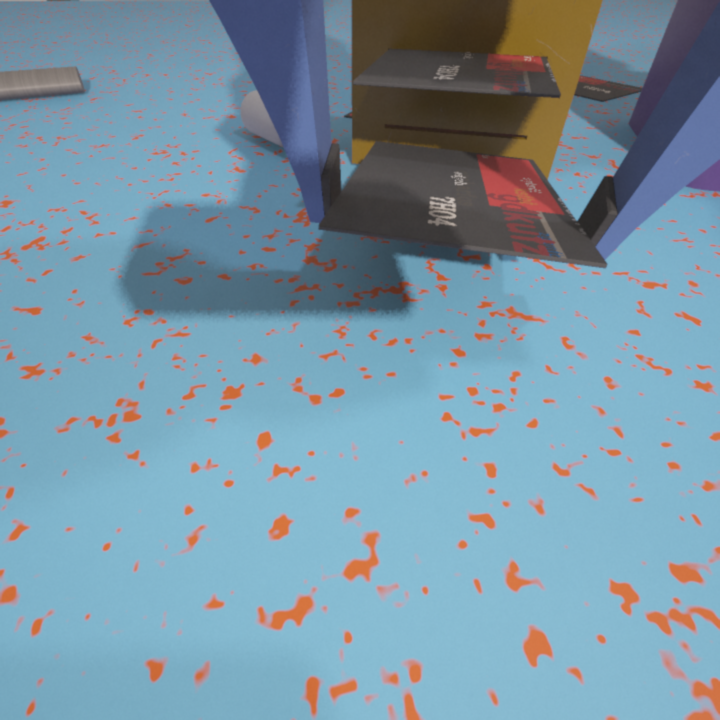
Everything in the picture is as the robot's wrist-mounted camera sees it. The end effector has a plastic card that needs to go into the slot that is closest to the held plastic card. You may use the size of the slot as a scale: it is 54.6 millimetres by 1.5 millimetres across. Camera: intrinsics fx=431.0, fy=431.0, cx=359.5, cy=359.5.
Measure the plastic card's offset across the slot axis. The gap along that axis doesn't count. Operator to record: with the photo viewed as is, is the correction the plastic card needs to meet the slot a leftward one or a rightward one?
Leftward
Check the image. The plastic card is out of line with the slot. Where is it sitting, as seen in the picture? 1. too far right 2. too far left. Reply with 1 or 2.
1
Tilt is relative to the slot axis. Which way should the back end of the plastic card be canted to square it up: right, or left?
It should be canted left.
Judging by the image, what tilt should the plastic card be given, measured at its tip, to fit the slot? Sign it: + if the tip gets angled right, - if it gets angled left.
3°
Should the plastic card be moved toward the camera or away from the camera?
away from the camera
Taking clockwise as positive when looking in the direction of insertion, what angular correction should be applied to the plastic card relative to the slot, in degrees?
-3°
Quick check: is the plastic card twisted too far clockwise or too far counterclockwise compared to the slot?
clockwise
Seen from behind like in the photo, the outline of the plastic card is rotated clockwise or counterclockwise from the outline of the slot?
clockwise
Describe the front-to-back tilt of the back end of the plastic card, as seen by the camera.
Leaning toward the camera
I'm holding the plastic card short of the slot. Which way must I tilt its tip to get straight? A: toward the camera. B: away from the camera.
A
